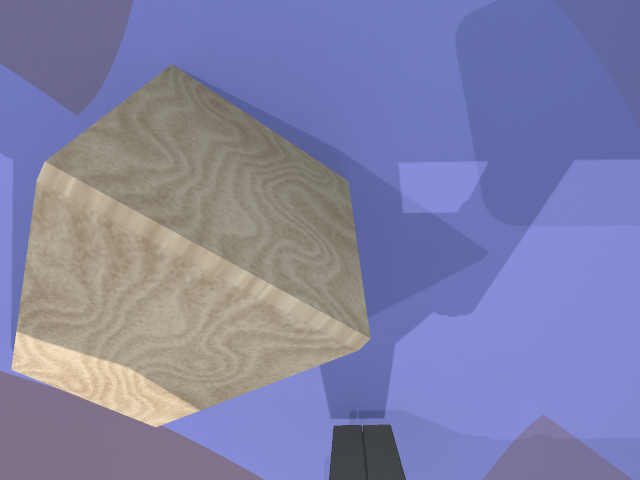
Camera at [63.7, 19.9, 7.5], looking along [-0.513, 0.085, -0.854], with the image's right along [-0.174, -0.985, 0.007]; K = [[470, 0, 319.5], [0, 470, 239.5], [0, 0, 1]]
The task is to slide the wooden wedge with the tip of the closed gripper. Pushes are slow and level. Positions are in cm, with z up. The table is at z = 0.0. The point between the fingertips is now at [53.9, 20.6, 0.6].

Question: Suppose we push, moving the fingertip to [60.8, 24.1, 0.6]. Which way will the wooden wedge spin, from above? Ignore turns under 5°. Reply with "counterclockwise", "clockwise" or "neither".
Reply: clockwise
